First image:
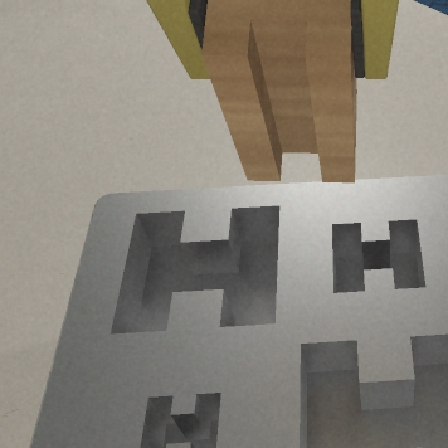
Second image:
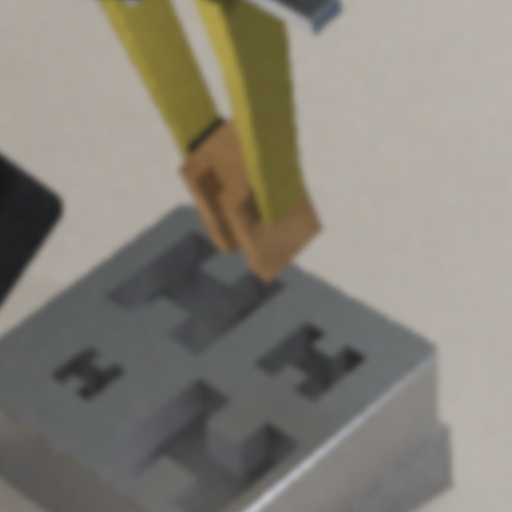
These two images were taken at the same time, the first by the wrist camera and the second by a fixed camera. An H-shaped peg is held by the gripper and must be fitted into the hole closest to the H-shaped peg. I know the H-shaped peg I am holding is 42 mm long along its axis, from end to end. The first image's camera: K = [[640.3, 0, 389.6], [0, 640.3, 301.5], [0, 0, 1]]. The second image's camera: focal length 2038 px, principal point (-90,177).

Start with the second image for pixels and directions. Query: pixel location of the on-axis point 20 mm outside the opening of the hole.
(307,315)
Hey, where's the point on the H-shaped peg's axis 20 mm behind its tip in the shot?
(252,201)
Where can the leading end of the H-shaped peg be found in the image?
(268,236)
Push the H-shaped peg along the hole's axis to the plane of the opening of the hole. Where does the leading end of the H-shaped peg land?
(275,335)
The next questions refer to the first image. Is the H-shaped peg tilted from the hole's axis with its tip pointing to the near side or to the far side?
far side
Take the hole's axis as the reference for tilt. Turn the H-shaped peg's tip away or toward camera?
toward
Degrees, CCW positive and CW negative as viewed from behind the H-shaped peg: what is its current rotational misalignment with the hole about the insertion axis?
-4°
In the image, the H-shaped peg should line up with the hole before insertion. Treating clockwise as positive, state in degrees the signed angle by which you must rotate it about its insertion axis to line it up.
-4°
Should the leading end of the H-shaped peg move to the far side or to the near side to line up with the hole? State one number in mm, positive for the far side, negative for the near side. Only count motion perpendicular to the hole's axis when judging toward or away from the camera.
-1.9
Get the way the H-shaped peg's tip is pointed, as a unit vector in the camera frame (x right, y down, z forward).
[-0.04, 0.30, 0.95]
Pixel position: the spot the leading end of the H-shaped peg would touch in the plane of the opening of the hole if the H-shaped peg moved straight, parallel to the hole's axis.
(321,254)
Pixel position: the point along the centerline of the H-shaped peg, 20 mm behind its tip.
(294,79)
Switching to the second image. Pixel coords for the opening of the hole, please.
(310,360)
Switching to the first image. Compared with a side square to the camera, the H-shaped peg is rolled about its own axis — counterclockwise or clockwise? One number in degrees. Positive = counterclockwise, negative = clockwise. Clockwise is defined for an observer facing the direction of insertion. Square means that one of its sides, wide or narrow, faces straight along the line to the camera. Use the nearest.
-11
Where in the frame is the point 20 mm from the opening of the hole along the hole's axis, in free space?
(375,205)
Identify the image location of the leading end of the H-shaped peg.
(303,135)
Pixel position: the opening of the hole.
(377,254)
